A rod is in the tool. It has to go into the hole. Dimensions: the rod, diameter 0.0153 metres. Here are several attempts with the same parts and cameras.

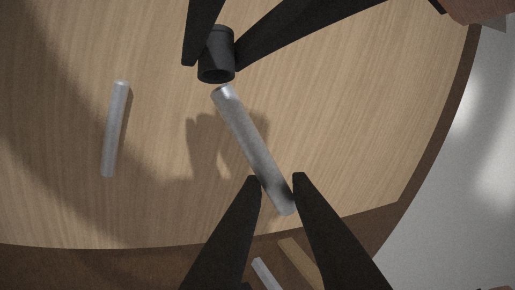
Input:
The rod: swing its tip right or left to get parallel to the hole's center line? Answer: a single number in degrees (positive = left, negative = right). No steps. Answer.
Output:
-29
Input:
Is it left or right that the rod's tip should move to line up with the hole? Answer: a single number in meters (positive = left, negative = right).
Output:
0.002

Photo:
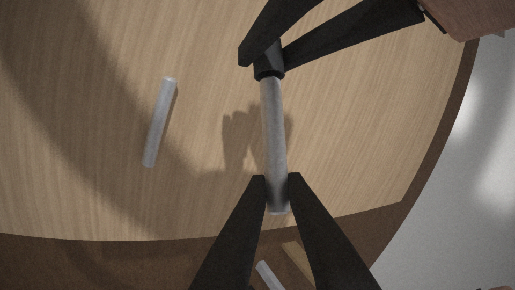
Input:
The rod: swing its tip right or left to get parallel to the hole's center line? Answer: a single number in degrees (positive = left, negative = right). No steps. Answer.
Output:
0
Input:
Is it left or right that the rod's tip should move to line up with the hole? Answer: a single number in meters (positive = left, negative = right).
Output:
0.000

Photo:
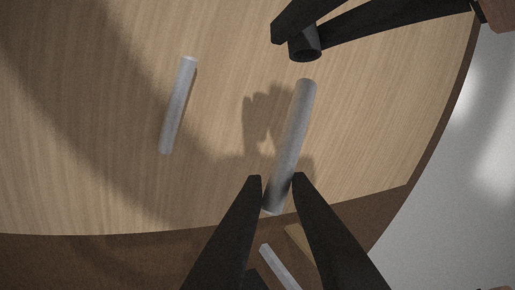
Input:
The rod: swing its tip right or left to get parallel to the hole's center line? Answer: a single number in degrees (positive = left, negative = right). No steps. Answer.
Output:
20
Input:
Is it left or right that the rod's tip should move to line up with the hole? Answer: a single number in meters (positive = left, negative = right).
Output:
-0.001
